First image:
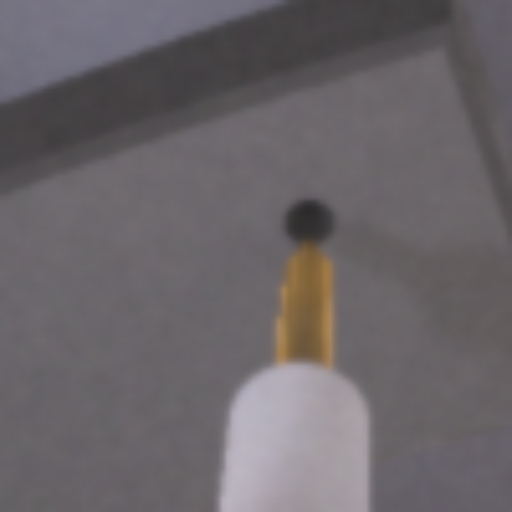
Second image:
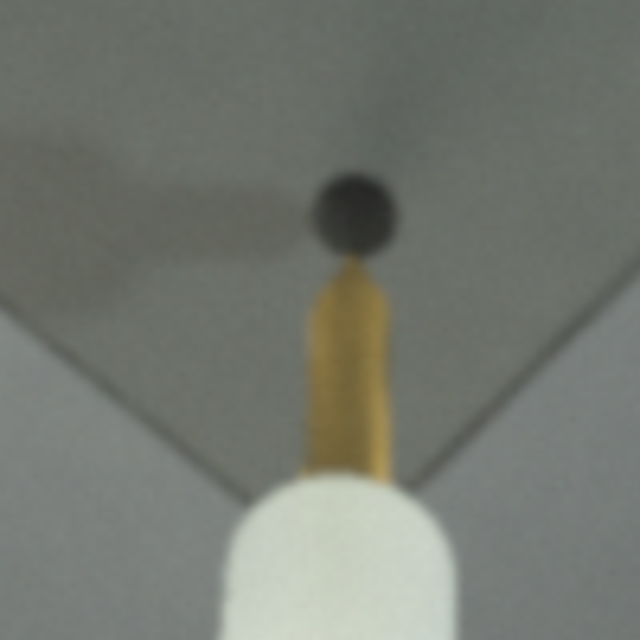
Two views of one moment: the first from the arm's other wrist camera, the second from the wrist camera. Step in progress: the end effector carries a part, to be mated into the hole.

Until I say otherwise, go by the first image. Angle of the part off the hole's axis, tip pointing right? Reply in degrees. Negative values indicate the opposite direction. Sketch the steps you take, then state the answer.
Tip at (310, 240)
30 mm back along its center line: (299, 424)
If it were straight, that would be at (298, 424)
The difference has a component of 1.1 px right
At about 13.75 px/mm, that's 1.1 / 13.75 = 0.1 mm
Its rear end leans asin(0.1 / 30) = 0° that way
So: 0
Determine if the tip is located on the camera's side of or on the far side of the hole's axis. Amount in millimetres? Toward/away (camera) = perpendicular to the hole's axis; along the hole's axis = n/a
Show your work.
The first image: tip at (310, 240), hole at (309, 223)
The second image: tip at (353, 260), hole at (355, 217)
Let g be the gap along the axis, d the offset away from the first image's camera, and s the offset to the right in the first image
s ≈ 0.1 mm
In the first image it looks 1.6 mm out along the axis: 0.44 g + 0.9 d = 1.6
In the second image it looks 2.1 mm out along the axis: 0.43 g - 0.8 d + 0.41 s = 2.1
Solving: g = 4.2 mm, d = -0.3 mm
So: 0.3 mm to the camera's side
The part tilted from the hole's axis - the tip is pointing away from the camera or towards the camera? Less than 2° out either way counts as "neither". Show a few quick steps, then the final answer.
If it were straight, the part would be seen about 27° from end-on
It's seen about 27° from end-on
Its rear end leans 27 - 27 = 0°
So: neither
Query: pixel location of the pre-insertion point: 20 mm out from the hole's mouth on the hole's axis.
(302, 332)
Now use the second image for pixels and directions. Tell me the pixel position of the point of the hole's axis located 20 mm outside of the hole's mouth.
(348, 412)
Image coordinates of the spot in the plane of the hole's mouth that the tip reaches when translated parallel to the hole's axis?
(355, 223)
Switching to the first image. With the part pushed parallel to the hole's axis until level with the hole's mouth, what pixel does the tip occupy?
(311, 220)
